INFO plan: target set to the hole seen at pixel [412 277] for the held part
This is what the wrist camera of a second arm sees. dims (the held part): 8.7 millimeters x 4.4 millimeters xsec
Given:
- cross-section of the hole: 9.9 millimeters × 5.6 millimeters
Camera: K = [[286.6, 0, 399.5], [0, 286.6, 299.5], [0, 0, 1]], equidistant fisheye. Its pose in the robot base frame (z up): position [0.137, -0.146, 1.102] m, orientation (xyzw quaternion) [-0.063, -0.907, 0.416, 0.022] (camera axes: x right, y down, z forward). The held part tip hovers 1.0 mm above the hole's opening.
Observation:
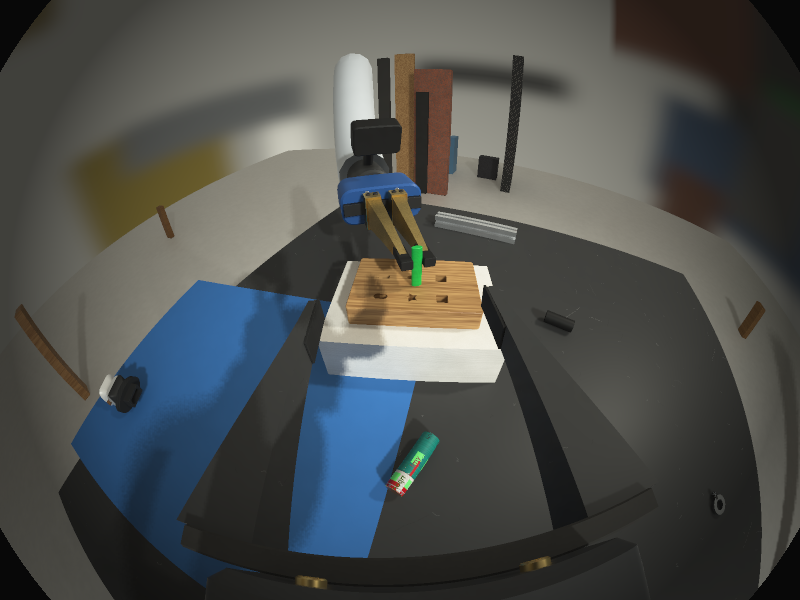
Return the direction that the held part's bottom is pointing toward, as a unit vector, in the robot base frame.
[-0.03, -0.10, -0.99]

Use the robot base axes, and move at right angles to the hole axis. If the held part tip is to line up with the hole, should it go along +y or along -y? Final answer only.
-y

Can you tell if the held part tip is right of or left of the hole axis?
Right

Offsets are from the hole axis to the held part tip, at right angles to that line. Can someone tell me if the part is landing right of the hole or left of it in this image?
It's landing right of it.

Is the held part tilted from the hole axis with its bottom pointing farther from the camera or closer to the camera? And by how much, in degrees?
6° farther

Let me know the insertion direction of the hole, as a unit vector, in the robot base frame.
[0.00, 0.00, -1.00]

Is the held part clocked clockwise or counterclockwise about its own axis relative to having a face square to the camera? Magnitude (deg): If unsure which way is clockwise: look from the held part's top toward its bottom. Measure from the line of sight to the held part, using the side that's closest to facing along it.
Can't tell exactly from this view: probably between 22° clockwise and 18° counterclockwise. I'd look again from closer, or from another side.

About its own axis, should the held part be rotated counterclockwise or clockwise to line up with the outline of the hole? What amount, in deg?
Unclear from this view: somewhere between 39° clockwise and 1° counterclockwise. I'd look again from closer, or from another side.

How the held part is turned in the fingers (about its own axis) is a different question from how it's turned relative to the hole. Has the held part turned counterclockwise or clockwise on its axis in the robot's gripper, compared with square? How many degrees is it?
Hard to tell from this view: somewhere between 10° clockwise and 30° counterclockwise. I'd look again from closer, or from another side.

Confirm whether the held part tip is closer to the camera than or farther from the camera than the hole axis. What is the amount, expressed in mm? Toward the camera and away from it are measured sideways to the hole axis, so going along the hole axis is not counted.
11.5 mm closer

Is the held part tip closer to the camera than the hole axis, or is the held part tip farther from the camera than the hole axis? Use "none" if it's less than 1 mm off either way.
Closer
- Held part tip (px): (416, 284)
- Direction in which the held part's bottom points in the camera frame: [0.03, 0.69, 0.73]
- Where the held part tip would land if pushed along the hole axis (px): (416, 285)
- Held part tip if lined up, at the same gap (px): (412, 276)
